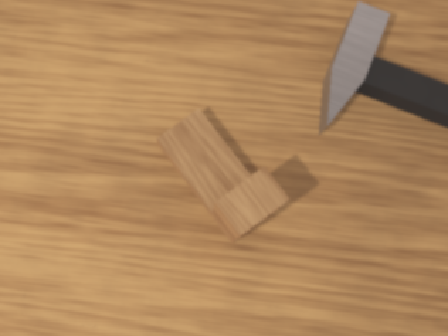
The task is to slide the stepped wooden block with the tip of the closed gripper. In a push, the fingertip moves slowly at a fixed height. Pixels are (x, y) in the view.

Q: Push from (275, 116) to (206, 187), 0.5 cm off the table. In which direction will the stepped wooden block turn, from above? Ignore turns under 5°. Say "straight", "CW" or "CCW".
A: CCW
